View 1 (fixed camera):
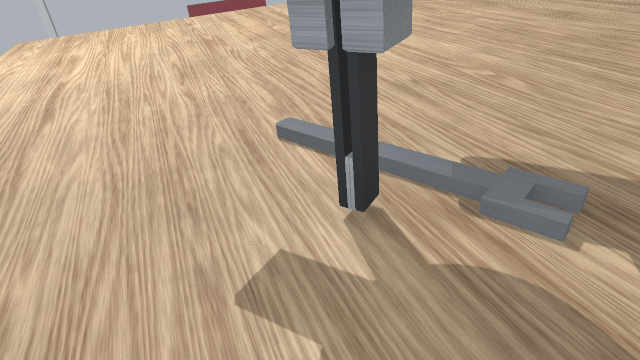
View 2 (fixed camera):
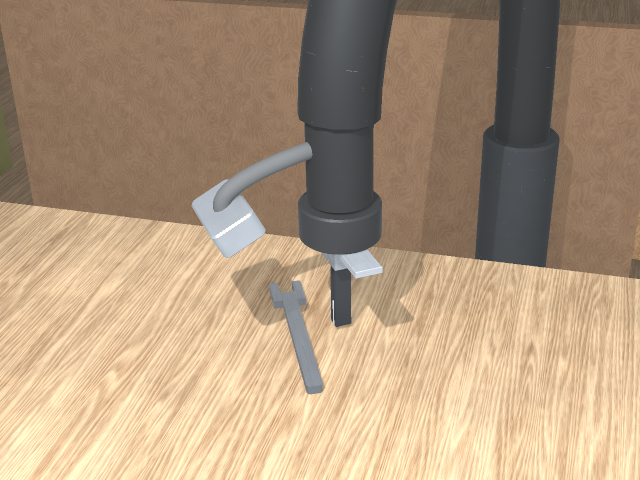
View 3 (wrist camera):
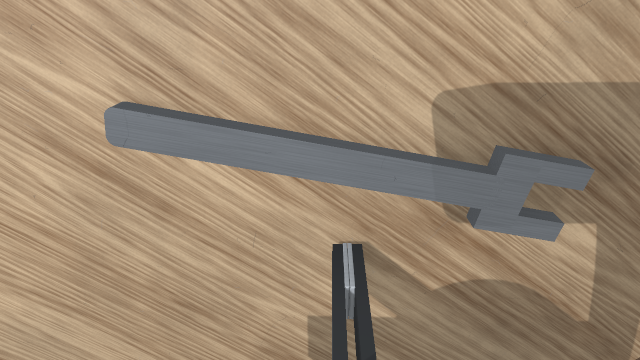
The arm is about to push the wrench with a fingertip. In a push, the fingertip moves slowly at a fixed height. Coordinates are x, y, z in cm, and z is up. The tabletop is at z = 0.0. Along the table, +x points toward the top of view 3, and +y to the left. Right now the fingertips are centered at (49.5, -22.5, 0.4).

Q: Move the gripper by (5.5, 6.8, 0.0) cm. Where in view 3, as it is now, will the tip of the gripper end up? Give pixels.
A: (145, 119)

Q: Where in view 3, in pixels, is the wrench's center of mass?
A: (368, 167)

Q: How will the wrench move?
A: It slides, and turns clockwise by about 10° (seen from above).

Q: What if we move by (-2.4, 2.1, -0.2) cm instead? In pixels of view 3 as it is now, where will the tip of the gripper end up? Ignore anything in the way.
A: (294, 298)

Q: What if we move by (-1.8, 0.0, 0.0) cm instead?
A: (345, 293)
